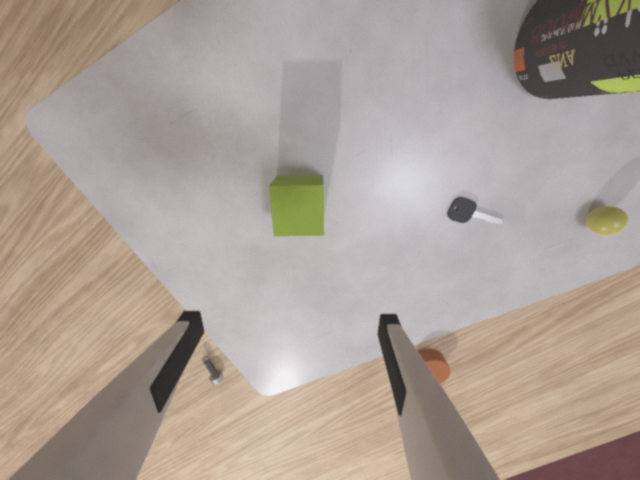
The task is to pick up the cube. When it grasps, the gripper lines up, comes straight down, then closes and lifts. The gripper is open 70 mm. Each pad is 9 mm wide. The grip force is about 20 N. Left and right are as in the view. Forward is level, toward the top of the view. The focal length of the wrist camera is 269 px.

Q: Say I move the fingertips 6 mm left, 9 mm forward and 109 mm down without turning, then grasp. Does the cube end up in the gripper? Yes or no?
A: No

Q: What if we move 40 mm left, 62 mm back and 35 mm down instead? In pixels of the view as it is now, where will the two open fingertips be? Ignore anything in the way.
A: [179, 361] and [293, 362]

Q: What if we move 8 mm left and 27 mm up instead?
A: [141, 382] and [369, 385]
